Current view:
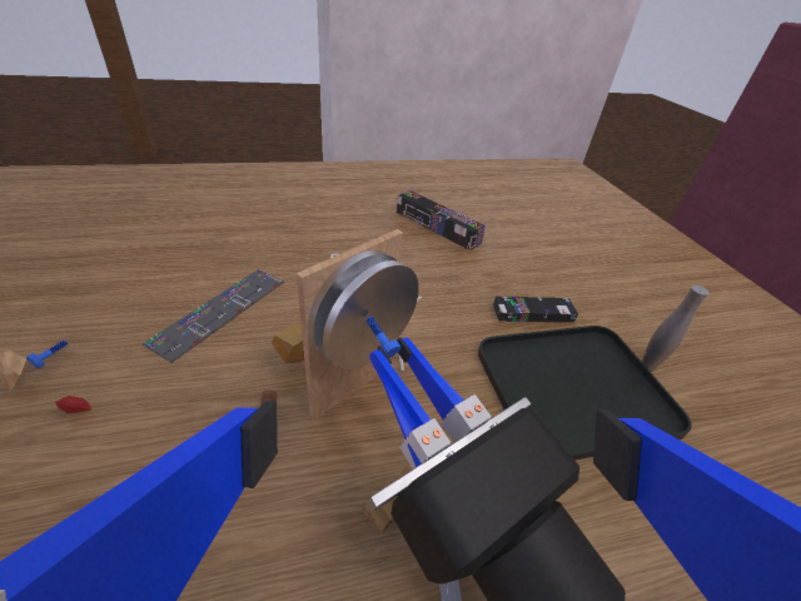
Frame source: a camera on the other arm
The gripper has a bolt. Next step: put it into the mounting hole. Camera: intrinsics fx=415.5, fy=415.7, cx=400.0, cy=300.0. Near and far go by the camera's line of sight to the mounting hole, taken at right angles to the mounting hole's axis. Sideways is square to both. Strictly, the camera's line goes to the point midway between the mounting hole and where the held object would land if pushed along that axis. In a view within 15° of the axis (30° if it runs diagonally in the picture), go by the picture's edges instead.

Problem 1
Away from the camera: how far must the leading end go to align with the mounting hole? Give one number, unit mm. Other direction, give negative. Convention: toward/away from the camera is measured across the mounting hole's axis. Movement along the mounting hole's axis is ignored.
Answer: -1.5
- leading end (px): (369, 318)
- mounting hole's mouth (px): (364, 313)
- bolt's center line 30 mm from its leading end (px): (391, 352)
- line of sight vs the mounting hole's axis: 57 degrees
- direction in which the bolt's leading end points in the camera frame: [-0.54, -0.73, 0.41]
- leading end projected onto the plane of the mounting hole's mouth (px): (364, 315)
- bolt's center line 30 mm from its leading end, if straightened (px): (399, 342)
